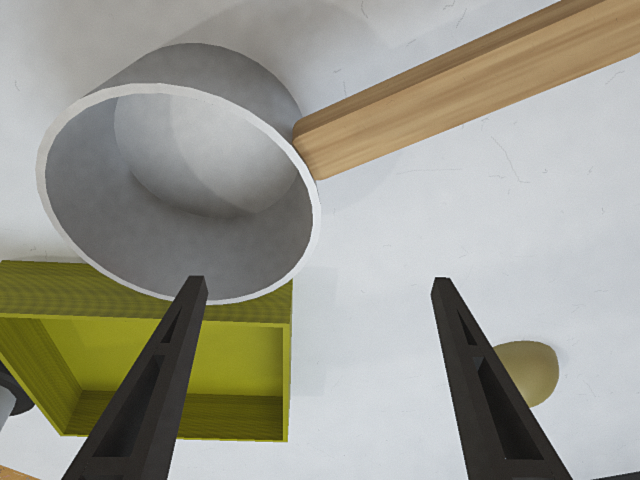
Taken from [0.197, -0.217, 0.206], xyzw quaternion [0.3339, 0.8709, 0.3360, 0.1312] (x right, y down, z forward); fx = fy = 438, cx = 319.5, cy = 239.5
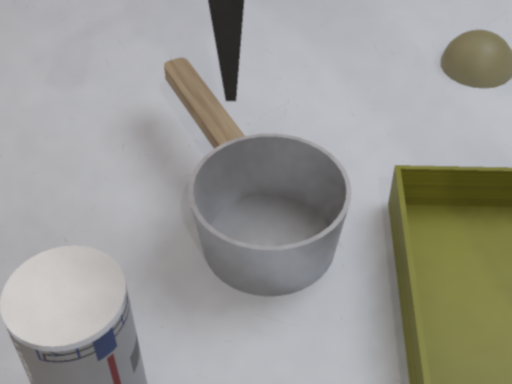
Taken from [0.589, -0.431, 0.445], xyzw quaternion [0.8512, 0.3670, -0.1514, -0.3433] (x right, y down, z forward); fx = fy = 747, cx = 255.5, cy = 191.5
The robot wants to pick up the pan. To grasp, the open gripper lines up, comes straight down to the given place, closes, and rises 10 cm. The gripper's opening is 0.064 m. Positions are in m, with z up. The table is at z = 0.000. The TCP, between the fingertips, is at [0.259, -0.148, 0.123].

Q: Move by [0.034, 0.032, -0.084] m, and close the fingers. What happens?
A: It swings in the fingers, since they grip too far from its center of mass.

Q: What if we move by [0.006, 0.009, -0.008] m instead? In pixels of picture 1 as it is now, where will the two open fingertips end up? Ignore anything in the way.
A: [222, 288] and [426, 290]

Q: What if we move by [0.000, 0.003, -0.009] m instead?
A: [221, 268] and [433, 269]

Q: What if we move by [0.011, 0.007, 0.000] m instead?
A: [200, 312] and [412, 314]

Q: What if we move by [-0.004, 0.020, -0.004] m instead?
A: [267, 302] and [475, 303]

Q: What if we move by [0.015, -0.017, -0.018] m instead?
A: [143, 236] and [350, 237]

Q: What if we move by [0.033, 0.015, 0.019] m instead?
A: [166, 406] and [377, 408]

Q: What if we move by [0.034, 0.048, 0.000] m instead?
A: [252, 389] and [424, 390]

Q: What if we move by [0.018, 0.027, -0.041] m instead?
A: [252, 262] and [412, 263]
